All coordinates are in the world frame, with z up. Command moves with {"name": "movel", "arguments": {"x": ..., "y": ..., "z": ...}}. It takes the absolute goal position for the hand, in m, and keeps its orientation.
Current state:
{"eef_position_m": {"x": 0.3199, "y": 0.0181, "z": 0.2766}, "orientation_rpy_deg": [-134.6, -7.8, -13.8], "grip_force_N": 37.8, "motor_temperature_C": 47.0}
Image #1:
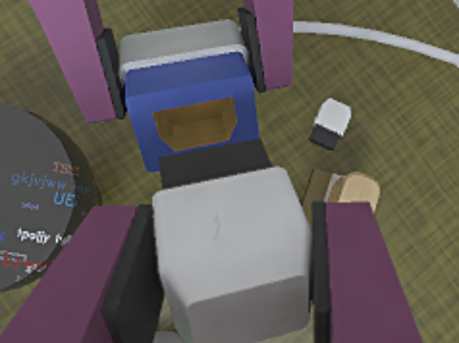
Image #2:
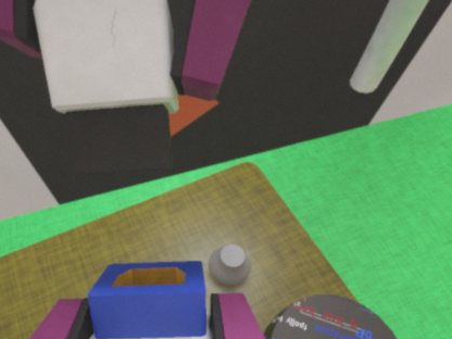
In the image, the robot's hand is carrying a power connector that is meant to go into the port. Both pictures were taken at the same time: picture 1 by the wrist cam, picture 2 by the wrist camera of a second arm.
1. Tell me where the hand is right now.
{"x": 0.3199, "y": 0.0181, "z": 0.2766}

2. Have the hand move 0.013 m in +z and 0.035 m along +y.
{"name": "movel", "arguments": {"x": 0.3199, "y": 0.0531, "z": 0.2896}}
